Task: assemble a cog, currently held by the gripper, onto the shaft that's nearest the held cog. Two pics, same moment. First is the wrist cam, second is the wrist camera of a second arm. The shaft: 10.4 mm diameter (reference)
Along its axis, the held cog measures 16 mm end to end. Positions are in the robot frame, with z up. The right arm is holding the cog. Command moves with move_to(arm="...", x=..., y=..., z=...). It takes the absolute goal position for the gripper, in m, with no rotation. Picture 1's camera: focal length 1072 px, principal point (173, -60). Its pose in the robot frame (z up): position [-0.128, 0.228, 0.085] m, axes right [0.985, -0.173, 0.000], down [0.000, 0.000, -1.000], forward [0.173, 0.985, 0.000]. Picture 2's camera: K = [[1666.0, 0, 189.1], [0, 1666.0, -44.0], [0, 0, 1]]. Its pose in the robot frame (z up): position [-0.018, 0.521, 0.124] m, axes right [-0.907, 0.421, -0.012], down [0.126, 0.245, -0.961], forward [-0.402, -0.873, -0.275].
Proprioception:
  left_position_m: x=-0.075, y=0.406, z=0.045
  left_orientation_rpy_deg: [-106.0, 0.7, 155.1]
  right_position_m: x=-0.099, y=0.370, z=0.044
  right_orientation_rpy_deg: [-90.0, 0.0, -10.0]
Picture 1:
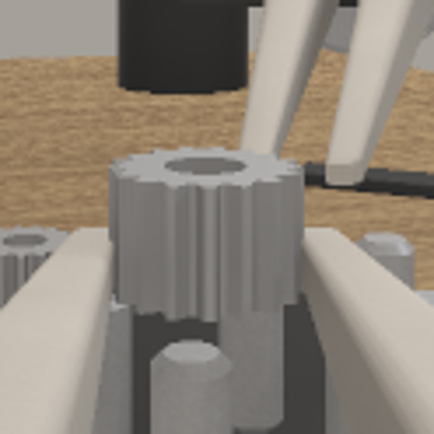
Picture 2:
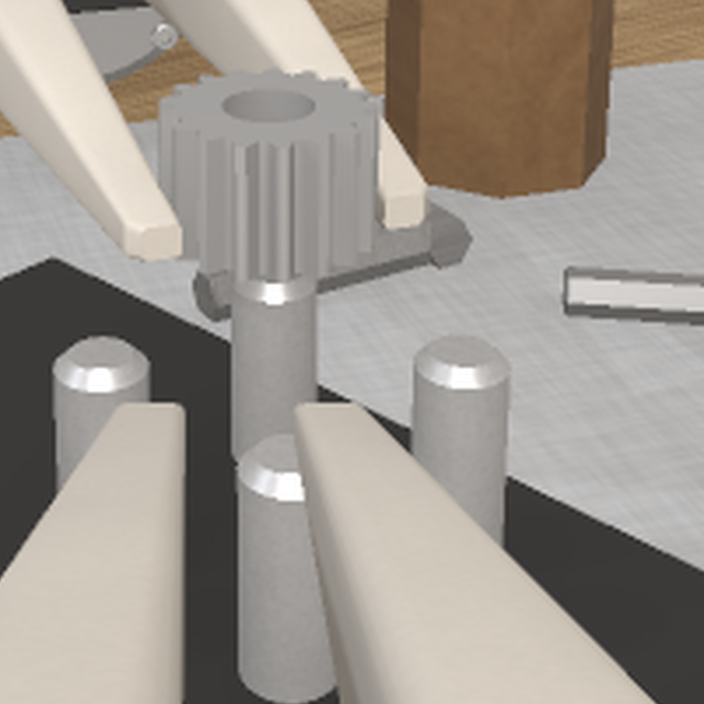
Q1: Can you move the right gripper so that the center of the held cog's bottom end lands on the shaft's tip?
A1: move_to(arm="right", x=-0.102, y=0.367, z=0.037)
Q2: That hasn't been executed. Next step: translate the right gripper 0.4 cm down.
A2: move_to(arm="right", x=-0.099, y=0.370, z=0.040)
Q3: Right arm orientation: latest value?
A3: [-90.0, 0.0, -10.0]
